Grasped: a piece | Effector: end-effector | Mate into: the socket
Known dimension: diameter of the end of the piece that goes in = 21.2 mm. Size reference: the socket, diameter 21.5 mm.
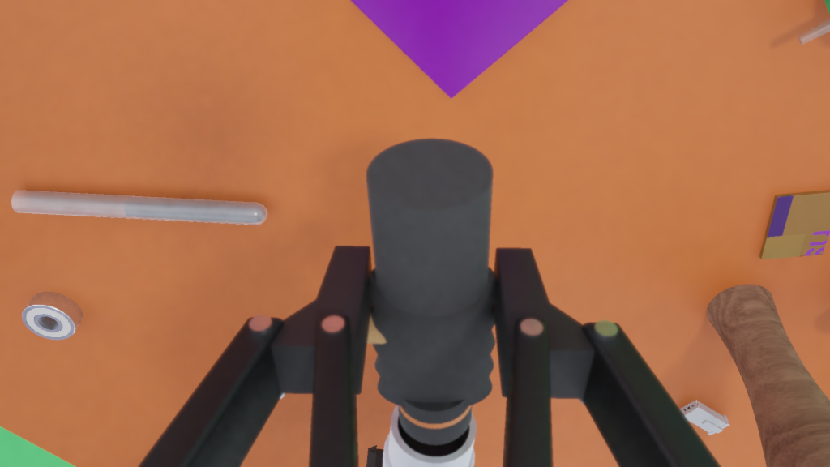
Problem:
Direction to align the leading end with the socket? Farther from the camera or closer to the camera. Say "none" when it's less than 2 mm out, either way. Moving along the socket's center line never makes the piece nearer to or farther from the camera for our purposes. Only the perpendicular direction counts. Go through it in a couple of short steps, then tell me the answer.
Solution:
Leading end at [435, 414], socket at [433, 424]
Gap along the axis ≈ 5.1 mm
Pushed straight in, it lands at [433, 424]
Its miss has a component of 0.1 px closer to the camera
Scale that way ≈ 2.9 px/mm
Offset = 0.1 / 2.9 = 0.0 mm
Final answer: none
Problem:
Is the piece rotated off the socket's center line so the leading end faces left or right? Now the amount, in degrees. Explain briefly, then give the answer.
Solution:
Leading end at [435, 414]
50 mm back along its center line: [432, 292]
If it were straight, that would be at [453, 292]
The difference has a component of 21.2 px left
At about 4.13 px/mm, that's 21.2 / 4.13 = 5.1 mm
Its tail end leans asin(5.1 / 50) = 6° that way, so its leading end points right
Final answer: right, 6°
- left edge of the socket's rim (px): [398, 418]
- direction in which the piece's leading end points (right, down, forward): [0.03, 0.77, 0.64]
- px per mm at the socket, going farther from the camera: 2.9
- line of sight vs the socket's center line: 34°
